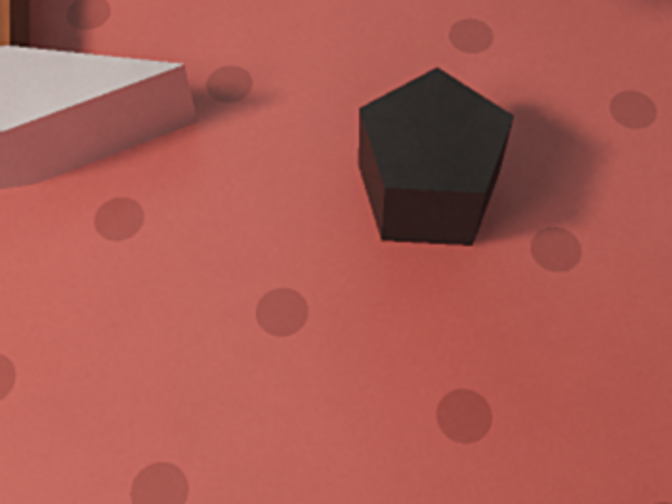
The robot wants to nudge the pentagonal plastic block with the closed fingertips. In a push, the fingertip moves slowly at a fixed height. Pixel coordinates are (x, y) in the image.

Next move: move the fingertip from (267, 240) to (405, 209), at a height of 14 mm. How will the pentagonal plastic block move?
It slides, and turns counterclockwise by about 25° (seen from above).
